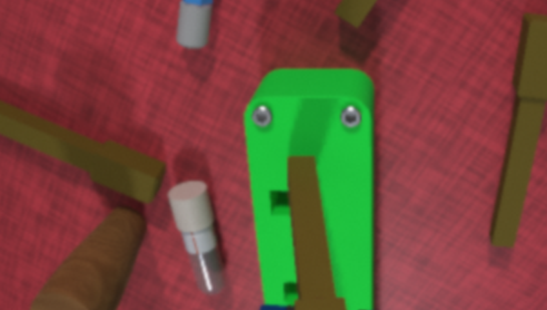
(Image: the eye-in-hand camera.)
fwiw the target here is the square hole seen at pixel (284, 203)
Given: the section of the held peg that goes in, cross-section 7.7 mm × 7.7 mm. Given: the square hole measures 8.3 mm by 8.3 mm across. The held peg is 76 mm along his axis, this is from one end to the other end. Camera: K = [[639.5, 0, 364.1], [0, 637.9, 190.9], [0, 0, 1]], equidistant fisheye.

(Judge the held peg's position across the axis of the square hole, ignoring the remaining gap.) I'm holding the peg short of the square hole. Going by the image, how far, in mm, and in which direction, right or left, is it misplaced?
1.4 mm, right
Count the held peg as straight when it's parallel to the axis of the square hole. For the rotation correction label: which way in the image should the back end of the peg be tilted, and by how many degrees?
Left, 14°
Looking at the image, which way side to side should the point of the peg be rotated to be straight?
Right
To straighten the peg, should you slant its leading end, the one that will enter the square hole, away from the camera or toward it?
away
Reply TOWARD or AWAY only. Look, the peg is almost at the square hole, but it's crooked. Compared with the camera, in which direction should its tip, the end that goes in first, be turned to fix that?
AWAY
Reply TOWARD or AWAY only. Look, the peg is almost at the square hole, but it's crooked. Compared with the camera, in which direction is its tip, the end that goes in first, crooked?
TOWARD
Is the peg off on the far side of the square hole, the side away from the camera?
No
